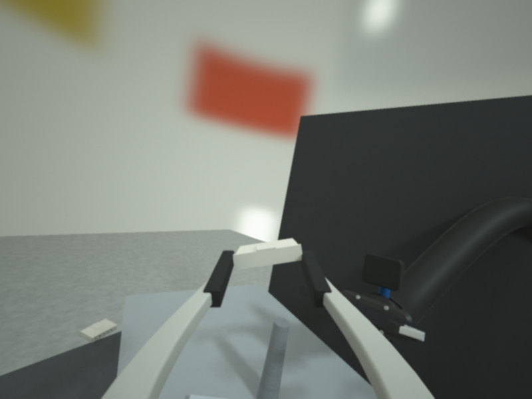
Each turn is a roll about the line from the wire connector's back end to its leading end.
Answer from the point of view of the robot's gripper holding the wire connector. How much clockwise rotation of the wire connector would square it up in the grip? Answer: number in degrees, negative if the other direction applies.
9
